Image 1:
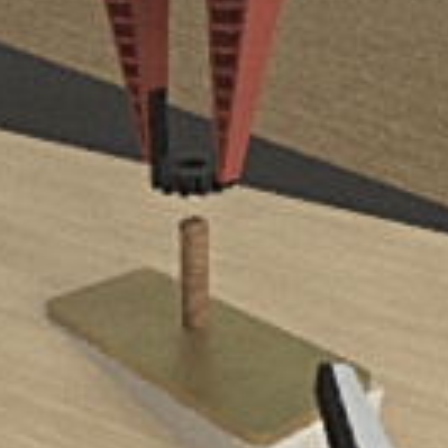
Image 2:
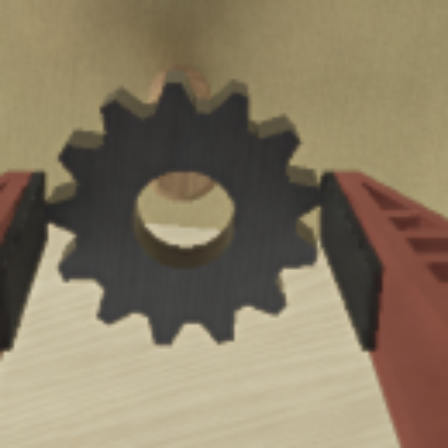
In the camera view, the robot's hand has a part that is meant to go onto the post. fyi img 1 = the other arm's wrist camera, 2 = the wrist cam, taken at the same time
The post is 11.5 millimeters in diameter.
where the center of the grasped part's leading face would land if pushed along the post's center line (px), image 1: (193, 219)
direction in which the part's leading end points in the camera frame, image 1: [0.03, 0.90, 0.44]
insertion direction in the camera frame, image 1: [0.05, 0.92, 0.40]
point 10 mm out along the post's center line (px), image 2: (183, 188)
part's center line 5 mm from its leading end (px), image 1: (192, 171)
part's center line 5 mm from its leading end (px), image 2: (184, 213)
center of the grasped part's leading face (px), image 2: (185, 200)
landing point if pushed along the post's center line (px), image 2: (184, 166)
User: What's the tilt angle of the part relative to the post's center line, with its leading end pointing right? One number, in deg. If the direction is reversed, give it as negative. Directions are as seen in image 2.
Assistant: 2.3
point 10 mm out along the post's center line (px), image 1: (192, 196)
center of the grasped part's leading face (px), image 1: (192, 183)
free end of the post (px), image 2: (182, 166)
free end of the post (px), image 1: (193, 219)
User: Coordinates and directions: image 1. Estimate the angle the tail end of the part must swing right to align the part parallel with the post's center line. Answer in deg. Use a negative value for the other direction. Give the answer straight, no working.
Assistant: -1.0
